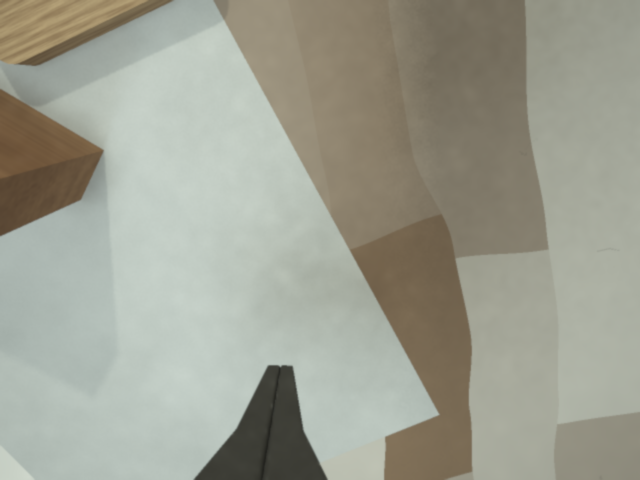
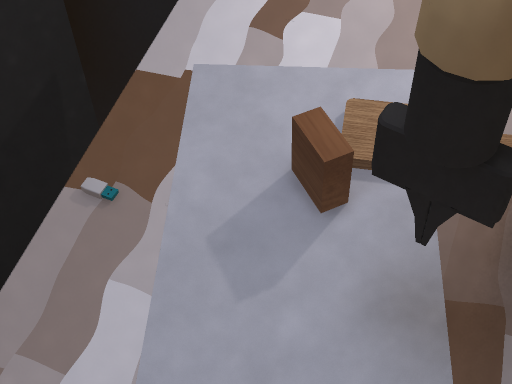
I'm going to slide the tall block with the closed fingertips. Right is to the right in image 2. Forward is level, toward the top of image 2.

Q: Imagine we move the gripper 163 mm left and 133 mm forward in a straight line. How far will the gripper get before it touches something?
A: All the way
